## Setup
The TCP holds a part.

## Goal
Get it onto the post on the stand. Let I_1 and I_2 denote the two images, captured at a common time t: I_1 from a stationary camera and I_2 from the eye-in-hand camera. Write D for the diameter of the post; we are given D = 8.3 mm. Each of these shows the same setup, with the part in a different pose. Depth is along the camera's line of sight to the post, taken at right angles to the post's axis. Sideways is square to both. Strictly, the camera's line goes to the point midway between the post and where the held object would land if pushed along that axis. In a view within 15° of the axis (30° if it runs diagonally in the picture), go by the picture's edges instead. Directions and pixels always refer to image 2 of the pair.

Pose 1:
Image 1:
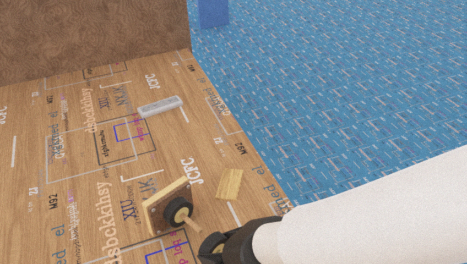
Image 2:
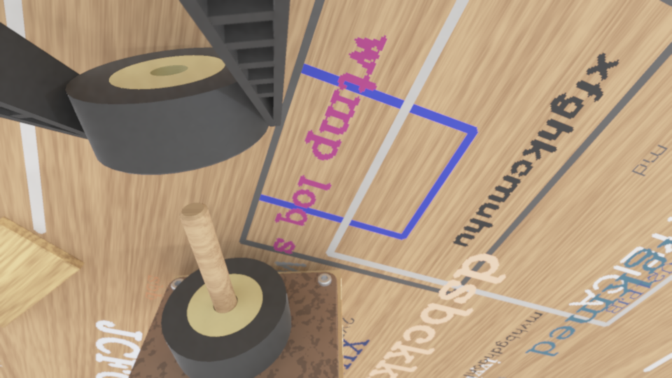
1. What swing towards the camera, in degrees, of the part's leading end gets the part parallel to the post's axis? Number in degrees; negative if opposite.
-2
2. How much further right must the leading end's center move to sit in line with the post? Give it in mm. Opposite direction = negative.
-5.0
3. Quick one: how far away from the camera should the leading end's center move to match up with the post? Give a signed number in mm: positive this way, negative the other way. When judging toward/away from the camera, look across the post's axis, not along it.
-4.1
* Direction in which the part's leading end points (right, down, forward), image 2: [0.04, 0.83, 0.56]

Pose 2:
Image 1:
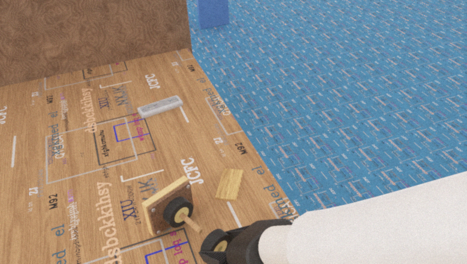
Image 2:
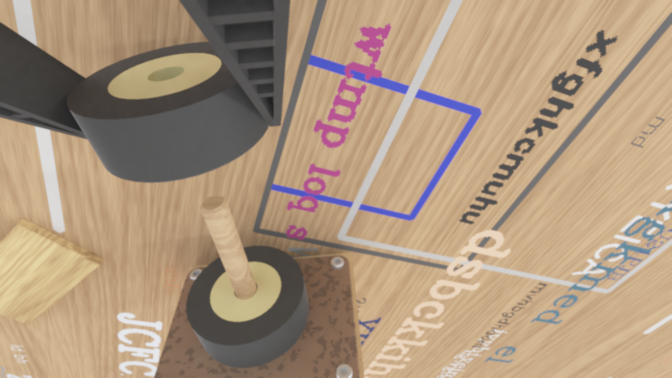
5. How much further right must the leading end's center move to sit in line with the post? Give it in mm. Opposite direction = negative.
-0.9
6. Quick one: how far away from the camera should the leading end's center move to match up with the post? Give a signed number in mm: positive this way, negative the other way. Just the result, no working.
-2.5
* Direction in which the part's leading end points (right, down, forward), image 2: [0.10, 0.77, 0.63]

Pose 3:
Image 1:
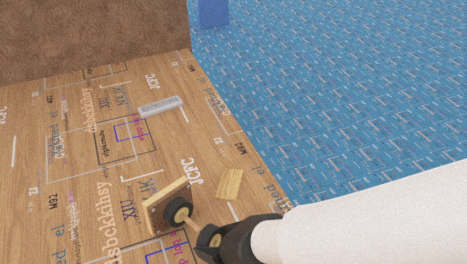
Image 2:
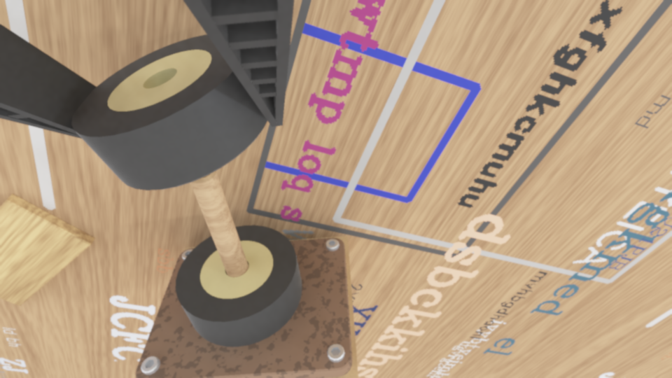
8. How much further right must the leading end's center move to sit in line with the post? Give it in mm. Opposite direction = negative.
-2.4
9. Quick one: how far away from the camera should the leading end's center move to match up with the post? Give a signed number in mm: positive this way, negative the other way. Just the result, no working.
+1.3
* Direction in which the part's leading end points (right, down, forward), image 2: [0.27, 0.68, 0.68]

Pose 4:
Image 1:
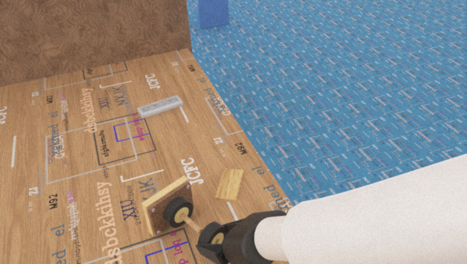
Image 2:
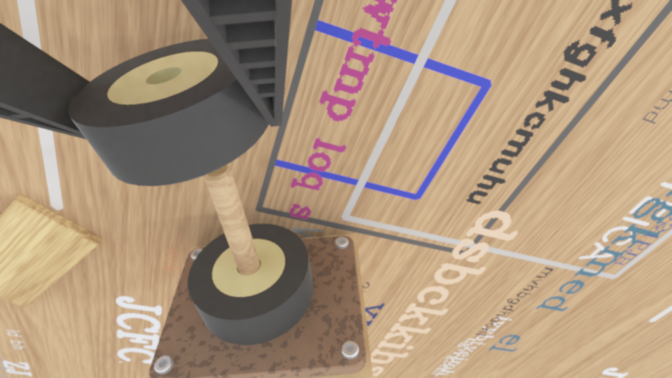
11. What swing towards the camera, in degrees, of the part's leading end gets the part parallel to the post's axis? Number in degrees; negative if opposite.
0
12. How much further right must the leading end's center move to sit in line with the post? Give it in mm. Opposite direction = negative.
+2.8
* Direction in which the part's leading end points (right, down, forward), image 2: [0.16, 0.73, 0.66]
